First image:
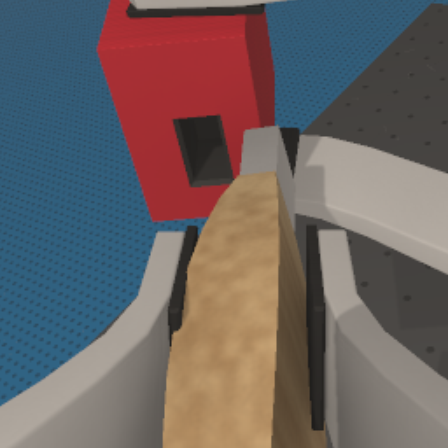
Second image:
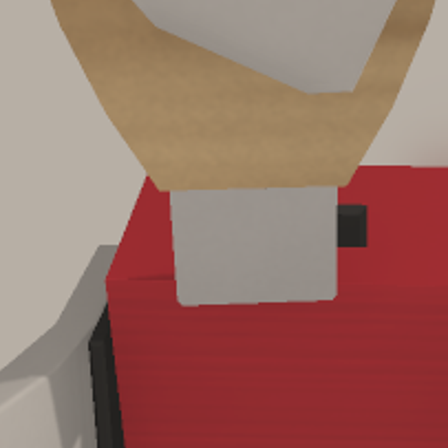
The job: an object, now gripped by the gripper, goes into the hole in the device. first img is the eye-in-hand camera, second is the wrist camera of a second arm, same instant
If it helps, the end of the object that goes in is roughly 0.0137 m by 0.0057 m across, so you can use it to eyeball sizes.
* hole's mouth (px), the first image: (204, 152)
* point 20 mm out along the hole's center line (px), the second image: (283, 34)
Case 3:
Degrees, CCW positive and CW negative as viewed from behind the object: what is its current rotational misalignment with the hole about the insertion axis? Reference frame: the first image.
6°
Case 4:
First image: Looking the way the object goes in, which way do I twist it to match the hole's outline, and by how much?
Clockwise, 6°
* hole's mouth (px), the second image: (287, 223)
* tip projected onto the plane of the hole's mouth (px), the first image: (270, 155)
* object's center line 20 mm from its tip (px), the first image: (265, 251)
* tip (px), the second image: (257, 285)
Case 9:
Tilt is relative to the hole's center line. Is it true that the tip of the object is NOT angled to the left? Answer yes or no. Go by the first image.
yes
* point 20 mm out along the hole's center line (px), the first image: (196, 247)
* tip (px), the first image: (270, 156)
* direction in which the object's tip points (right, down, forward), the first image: [0.02, -0.66, 0.75]
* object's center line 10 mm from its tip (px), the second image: (254, 186)
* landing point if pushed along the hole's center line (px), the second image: (258, 288)
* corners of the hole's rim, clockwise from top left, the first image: (177, 122), (216, 118), (230, 181), (193, 184)
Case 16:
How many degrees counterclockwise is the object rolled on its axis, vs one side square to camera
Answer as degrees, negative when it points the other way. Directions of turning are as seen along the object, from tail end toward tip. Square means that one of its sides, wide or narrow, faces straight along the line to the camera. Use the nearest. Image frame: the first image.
+15
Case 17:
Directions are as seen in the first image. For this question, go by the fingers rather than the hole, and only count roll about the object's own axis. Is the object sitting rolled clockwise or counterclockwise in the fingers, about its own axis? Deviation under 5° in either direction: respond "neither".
counterclockwise
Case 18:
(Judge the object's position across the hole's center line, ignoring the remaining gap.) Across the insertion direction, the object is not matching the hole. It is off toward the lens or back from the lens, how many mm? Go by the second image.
Toward the lens, 10.5 mm.
